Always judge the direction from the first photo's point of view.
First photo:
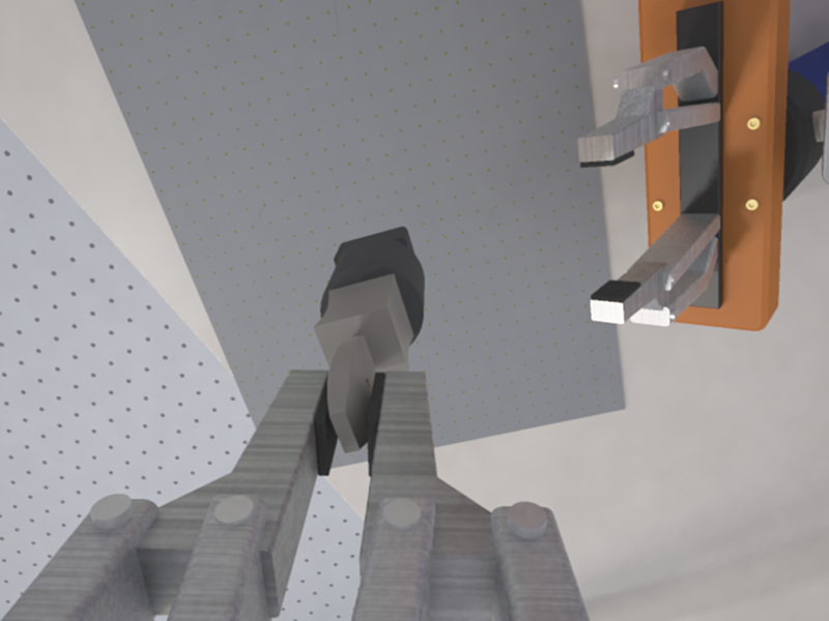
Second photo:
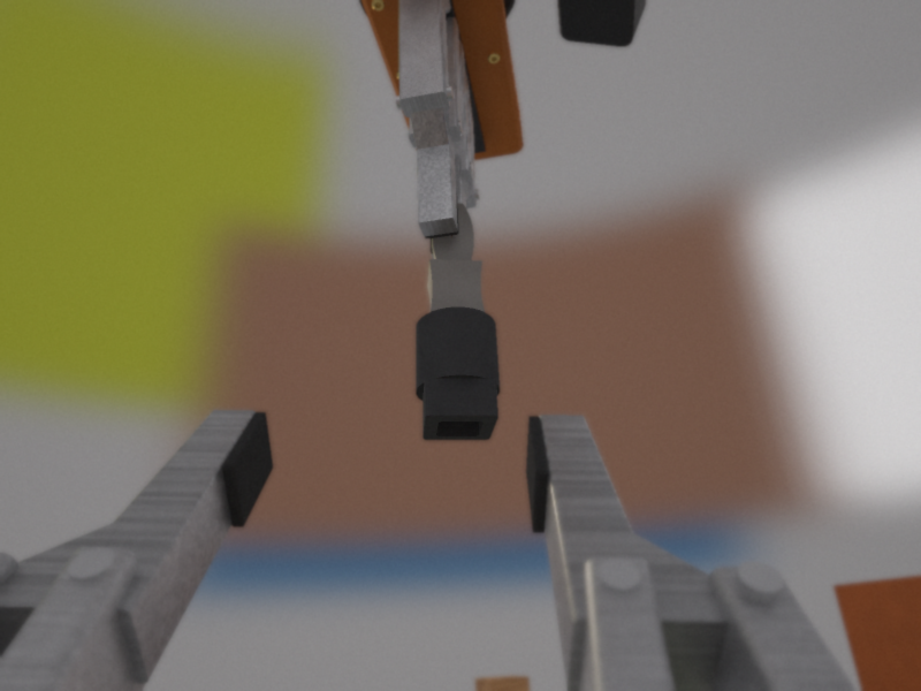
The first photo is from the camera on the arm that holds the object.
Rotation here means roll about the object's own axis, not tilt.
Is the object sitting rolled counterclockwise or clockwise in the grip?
Counterclockwise
